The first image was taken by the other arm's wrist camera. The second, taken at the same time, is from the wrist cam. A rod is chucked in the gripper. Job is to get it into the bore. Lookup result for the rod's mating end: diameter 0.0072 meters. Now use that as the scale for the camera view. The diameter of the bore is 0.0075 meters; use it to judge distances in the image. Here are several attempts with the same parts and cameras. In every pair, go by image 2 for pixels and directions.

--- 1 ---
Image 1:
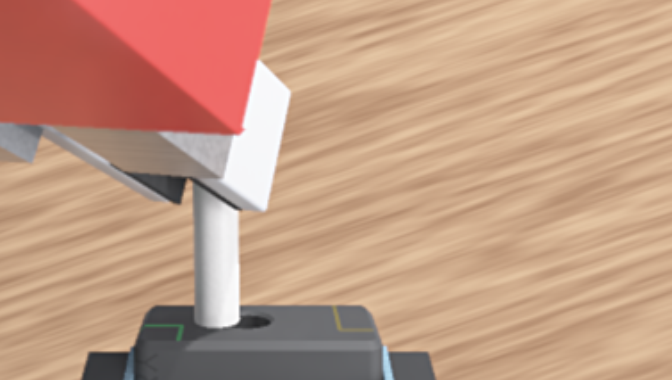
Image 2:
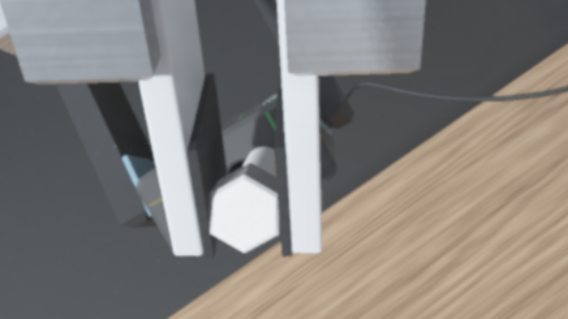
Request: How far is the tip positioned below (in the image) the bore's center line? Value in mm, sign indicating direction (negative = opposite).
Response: -3.1

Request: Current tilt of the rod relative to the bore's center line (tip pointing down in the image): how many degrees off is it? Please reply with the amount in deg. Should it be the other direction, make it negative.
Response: 0

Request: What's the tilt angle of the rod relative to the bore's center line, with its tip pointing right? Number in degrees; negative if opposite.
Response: -1

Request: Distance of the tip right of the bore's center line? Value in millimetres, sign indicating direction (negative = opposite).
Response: 4.0

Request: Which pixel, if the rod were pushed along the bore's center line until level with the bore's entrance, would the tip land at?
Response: (264, 164)

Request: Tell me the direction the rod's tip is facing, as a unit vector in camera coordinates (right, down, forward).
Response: [0.04, -0.12, 0.99]

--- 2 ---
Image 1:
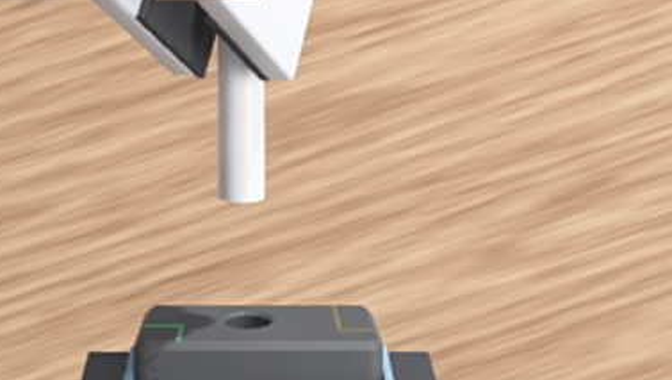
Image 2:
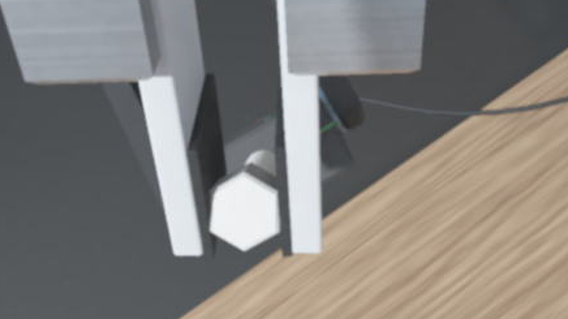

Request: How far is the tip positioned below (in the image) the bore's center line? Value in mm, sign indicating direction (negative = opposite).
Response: -3.8

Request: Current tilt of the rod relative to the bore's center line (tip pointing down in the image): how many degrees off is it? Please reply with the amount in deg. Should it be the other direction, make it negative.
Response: 0

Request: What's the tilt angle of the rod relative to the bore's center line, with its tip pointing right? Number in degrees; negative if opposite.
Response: 0

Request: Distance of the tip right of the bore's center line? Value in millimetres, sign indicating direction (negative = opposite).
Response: -0.9

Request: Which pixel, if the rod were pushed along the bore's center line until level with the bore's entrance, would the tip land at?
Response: (270, 154)

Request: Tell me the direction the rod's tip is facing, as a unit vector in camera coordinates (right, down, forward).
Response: [0.03, -0.10, 0.99]
